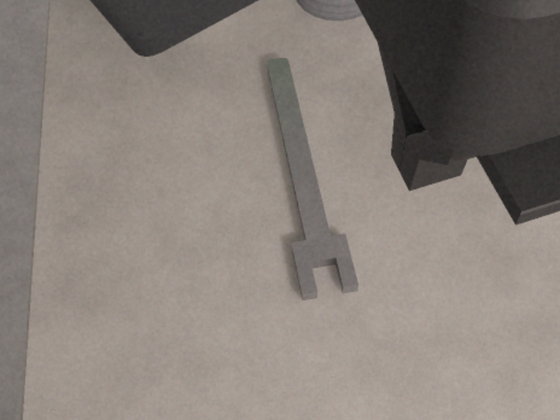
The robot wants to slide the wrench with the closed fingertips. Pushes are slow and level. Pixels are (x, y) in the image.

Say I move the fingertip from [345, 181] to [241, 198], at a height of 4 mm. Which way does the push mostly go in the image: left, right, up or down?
left

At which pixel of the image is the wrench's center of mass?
[303, 177]

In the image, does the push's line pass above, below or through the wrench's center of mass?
Below it

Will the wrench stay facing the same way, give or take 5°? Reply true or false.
false
